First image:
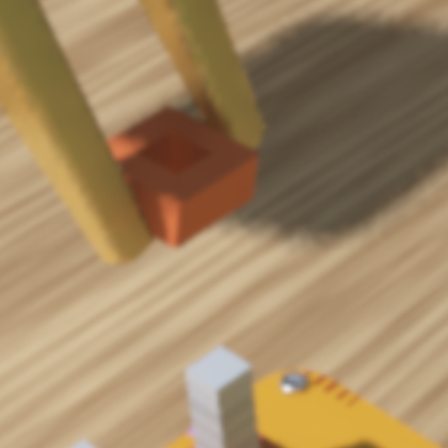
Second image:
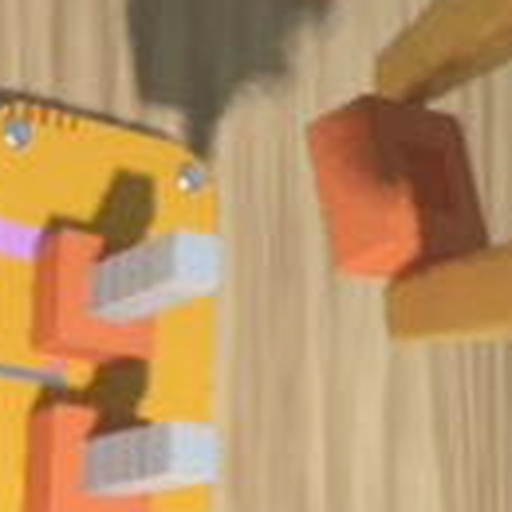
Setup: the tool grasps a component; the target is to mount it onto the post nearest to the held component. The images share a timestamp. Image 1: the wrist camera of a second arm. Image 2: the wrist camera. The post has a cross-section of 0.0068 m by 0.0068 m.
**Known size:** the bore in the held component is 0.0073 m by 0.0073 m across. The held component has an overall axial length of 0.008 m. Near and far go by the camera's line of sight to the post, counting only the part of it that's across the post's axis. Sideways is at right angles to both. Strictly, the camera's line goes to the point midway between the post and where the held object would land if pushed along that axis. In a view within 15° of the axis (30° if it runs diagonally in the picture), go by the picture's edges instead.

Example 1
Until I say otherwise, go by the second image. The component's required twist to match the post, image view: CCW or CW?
CW
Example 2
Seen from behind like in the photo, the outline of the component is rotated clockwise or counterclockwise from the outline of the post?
counterclockwise
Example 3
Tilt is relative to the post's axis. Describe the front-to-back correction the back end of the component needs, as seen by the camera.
Leaning toward the camera
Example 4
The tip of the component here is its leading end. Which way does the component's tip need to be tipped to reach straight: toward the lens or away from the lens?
Away from the lens, by 10°.
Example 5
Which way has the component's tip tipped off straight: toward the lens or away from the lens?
Toward the lens, by 10°.
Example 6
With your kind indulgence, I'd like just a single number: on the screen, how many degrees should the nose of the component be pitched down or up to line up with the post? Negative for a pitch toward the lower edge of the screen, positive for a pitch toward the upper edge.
+4°
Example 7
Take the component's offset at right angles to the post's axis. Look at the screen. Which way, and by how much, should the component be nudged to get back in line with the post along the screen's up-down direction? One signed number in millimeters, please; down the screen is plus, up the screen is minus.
-2 mm
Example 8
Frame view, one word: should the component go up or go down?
up
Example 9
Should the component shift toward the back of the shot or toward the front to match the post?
Toward the back
